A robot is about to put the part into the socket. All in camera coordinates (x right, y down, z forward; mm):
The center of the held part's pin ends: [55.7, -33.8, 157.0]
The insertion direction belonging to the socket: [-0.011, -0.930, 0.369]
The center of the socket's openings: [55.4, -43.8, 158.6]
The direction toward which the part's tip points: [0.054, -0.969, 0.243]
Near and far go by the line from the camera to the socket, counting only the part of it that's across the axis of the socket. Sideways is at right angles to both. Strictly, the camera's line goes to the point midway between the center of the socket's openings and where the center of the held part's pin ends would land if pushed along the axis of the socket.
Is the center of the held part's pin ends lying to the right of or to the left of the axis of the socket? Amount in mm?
Left, 0.8 mm

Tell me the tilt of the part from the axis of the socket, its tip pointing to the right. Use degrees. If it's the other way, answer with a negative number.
6

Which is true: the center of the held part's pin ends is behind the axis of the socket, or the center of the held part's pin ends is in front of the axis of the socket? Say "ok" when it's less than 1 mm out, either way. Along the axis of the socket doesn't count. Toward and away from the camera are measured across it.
Behind

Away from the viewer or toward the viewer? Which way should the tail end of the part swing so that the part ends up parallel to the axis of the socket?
Toward
